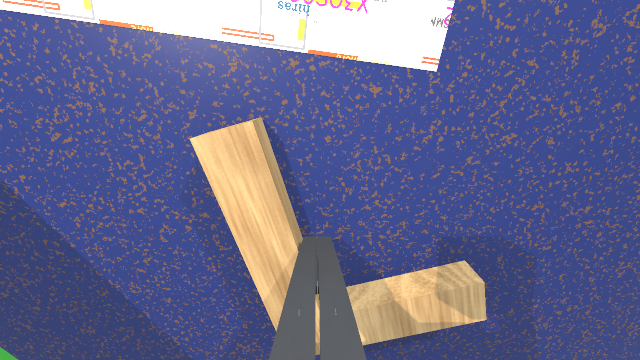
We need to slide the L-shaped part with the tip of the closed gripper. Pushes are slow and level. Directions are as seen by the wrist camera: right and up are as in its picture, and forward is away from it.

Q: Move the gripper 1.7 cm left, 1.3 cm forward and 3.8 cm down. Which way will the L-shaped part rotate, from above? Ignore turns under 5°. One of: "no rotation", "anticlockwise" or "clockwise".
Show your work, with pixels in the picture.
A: The push goes from (316, 239) to (286, 301).
In the picture, it goes mostly down.
The center of mass is at (328, 274).
The push's line passes left of the center of mass.
Pushing down, left of the center of mass, turns it counterclockwise.
Answer: anticlockwise

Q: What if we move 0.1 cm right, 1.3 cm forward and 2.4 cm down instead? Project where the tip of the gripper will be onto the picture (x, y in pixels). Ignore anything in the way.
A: (319, 276)

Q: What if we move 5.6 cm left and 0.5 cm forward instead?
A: (211, 237)

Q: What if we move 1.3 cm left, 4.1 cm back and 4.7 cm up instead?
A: (276, 130)

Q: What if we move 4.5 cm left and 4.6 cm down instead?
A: (227, 330)

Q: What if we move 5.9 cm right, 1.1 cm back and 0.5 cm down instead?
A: (443, 255)
